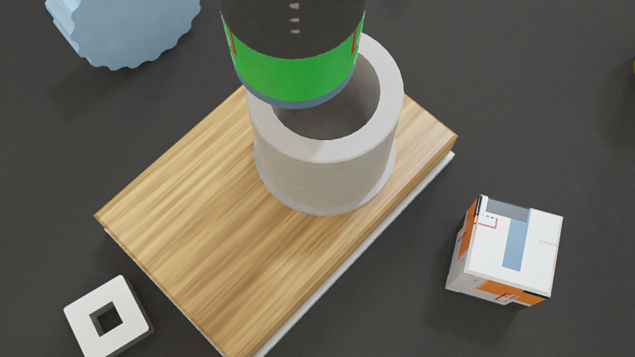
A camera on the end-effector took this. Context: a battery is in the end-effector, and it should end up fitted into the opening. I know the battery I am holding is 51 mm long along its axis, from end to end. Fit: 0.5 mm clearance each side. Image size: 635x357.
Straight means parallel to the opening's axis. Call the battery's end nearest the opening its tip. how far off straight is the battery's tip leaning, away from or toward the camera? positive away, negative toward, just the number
+3°
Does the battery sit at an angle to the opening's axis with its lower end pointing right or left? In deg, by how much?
2 degrees left
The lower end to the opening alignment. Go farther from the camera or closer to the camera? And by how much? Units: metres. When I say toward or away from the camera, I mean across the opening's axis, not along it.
0.0015 m farther
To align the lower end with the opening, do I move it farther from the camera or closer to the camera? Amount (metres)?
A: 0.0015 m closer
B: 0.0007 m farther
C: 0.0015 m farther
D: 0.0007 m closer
C
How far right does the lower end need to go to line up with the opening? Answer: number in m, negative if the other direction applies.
0.0062
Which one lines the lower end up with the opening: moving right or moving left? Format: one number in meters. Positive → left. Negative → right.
-0.0062
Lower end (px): (295, 53)
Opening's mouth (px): (324, 89)
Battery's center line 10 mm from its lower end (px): (294, 25)
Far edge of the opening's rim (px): (321, 42)
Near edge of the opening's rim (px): (327, 140)
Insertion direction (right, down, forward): [0.02, 0.35, 0.94]
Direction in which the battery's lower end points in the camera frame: [-0.01, 0.30, 0.95]
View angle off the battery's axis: 31 degrees
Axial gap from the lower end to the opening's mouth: 0.0181 m
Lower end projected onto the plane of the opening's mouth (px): (299, 96)
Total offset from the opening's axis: 0.0064 m
